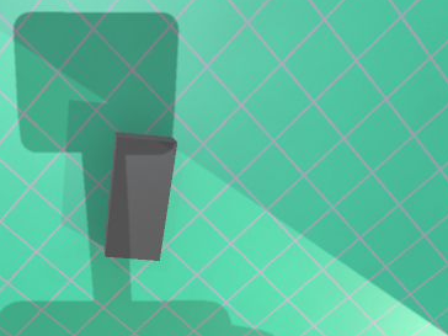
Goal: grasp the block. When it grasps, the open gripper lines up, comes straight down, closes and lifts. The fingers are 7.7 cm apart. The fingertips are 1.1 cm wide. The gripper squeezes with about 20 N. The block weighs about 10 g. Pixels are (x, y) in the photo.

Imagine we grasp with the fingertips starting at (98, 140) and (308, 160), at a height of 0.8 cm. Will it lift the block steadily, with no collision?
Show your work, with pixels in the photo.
Way in: clear.
The fingers overlap it by 0.4 cm from their tips.
They meet a corner or a slope.
That's too steep for friction to hold.
Answer: No.
